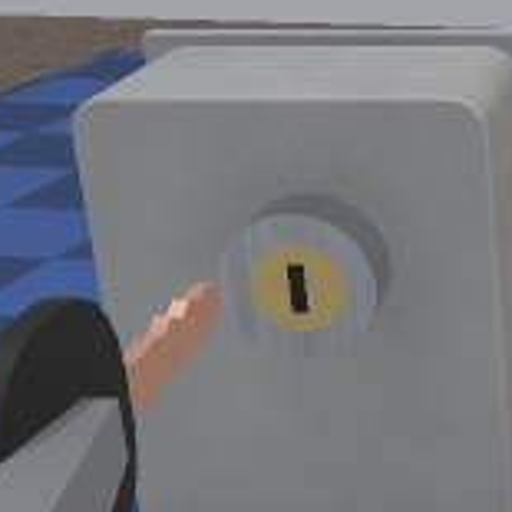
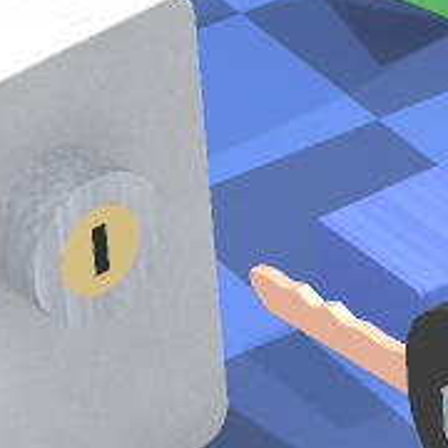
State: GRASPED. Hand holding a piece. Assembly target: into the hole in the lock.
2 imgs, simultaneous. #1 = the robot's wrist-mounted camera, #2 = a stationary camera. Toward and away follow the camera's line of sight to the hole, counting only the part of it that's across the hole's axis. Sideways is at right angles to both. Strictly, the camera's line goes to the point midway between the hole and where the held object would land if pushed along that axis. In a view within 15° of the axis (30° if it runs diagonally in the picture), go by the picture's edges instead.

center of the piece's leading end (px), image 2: (256, 274)

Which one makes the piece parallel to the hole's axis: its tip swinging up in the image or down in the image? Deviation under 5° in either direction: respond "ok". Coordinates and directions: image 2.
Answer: ok
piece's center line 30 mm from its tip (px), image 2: (423, 374)
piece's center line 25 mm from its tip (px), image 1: (128, 378)
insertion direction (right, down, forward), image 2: [-0.60, -0.39, 0.70]
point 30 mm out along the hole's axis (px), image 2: (253, 345)

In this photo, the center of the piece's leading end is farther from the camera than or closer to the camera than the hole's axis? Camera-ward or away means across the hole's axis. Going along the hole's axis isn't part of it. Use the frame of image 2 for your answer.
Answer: closer

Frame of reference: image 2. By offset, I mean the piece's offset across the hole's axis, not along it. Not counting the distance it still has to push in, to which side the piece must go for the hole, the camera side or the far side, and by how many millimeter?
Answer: To the far side, 9 mm.

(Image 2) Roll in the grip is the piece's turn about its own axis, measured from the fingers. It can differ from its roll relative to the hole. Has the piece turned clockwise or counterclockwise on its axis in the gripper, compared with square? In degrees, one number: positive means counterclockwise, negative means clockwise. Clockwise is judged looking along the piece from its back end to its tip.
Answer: 0
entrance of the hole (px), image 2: (100, 249)
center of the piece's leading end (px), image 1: (209, 291)
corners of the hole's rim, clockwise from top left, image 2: (91, 229), (105, 222), (109, 269), (95, 277)
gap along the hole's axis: 32 mm
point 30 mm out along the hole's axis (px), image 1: (230, 376)
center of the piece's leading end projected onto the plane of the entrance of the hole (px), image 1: (285, 207)
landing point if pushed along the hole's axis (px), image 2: (90, 173)
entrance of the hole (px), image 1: (297, 288)
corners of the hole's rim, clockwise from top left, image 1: (286, 263), (303, 263), (309, 313), (292, 313)
